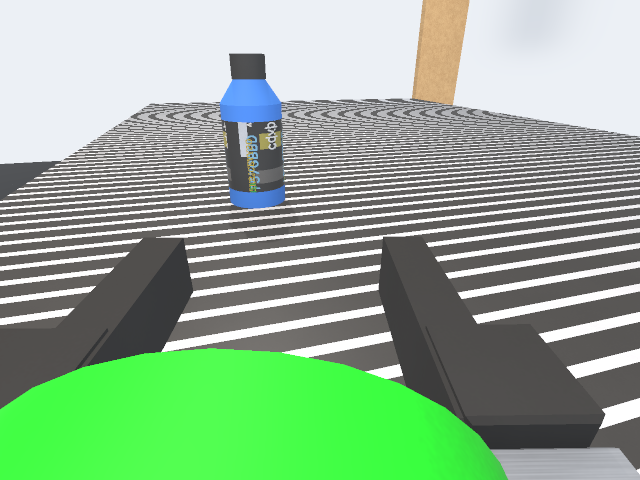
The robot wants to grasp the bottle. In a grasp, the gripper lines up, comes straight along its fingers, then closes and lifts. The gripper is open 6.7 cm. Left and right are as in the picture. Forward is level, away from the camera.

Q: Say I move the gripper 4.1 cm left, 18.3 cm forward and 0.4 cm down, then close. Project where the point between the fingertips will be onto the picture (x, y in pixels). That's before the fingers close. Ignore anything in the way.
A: (254, 154)

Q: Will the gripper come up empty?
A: Yes

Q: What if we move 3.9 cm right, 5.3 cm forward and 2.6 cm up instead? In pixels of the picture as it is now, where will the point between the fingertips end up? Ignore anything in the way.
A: (379, 154)

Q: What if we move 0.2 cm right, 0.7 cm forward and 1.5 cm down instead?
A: (293, 287)
